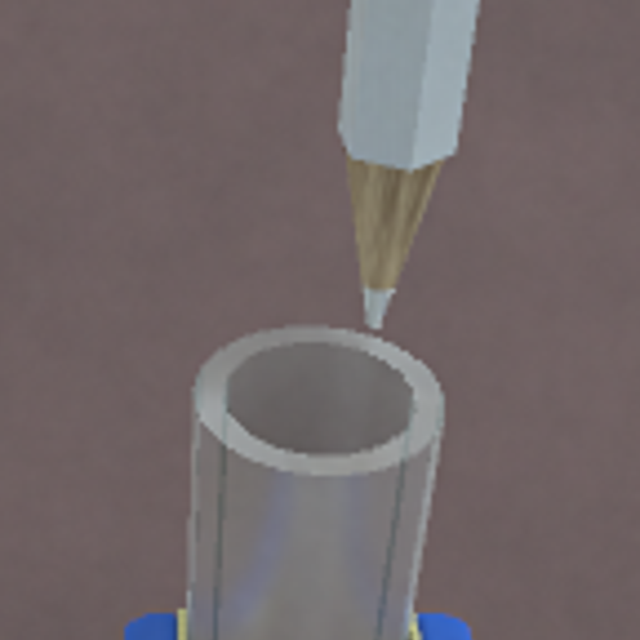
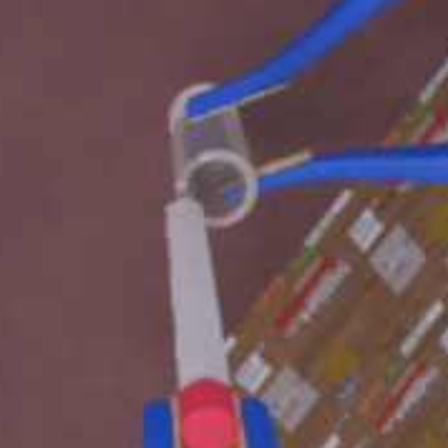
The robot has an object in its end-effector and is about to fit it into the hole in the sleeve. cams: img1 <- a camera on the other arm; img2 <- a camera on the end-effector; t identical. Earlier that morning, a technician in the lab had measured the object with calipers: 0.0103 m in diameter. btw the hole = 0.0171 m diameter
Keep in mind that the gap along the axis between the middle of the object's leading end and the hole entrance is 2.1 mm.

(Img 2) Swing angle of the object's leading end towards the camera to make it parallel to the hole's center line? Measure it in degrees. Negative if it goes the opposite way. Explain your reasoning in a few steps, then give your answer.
If it were straight, the object would be seen about 22° from end-on
It's seen about 22° from end-on
Its tail end leans 22 - 22 = 0°
=> 0
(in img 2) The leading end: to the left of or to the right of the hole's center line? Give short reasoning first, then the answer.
Leading end at (181, 187), hole at (216, 189)
Gap along the axis ≈ 2.1 mm
Pushed straight in, it lands at (180, 184)
Its miss has a component of 34.7 px to the left
Scale that way ≈ 3.65 px/mm
Offset = 34.7 / 3.65 = 9.5 mm
=> Left
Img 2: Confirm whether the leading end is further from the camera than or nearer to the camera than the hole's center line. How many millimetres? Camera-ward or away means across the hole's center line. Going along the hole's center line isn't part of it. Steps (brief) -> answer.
Img 2: leading end at (181, 187), hole at (216, 189)
Img 1: leading end at (373, 325), hole at (319, 396)
Let g be the gap along the axis, d the offset away from img 2's camera, and s the offset to the right in img 2
s ≈ -9.5 mm
In img 2 it looks -2.5 mm out along the axis: 0.39 g + 0.92 d + 0.05 s = -2.5
In img 1 it looks 7.0 mm out along the axis: 0.81 g + 0.07 d - 0.58 s = 7.0
Solving: g = 2.1 mm, d = -3.1 mm
=> Nearer, 3.1 mm
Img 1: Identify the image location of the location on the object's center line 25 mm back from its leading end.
(405, 66)
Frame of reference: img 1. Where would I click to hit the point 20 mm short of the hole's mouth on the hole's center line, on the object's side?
(338, 194)
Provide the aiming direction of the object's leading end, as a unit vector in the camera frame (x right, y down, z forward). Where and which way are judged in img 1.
[-0.02, 0.73, 0.68]
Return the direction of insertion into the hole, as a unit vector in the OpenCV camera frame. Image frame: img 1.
[-0.02, 0.73, 0.68]
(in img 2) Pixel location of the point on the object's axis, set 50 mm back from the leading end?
(190, 272)
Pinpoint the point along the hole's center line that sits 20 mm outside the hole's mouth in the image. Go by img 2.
(222, 219)
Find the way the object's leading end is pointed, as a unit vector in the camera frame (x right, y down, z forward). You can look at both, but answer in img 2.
[0.00, -0.58, 0.82]
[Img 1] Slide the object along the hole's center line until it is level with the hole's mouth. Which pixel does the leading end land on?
(371, 343)
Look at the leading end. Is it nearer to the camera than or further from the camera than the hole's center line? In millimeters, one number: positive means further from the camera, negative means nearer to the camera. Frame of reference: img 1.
9.1
